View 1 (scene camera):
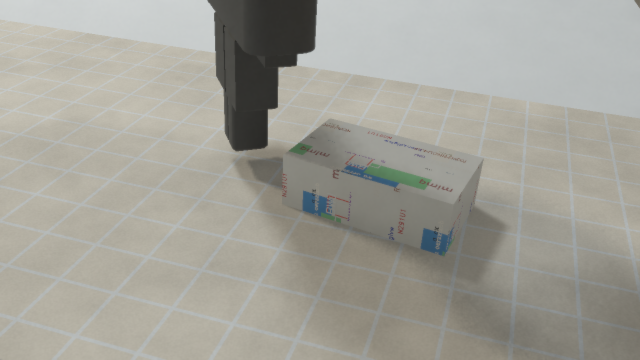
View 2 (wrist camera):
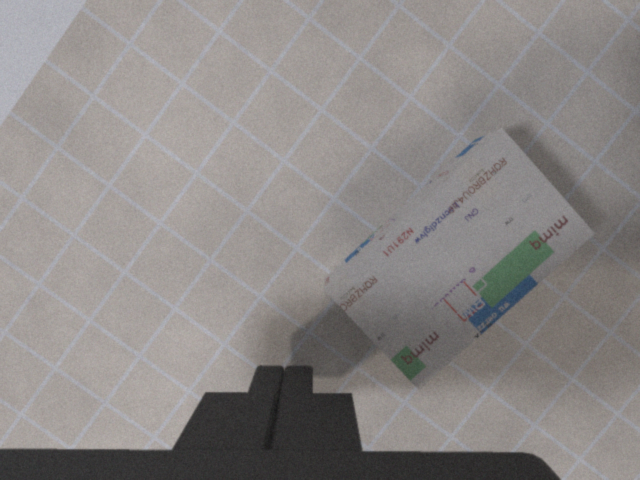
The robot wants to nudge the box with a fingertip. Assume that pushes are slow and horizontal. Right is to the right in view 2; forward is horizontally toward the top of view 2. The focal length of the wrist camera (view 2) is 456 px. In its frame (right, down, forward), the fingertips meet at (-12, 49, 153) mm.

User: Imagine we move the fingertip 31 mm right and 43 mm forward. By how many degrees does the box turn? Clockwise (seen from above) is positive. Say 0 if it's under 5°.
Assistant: 20
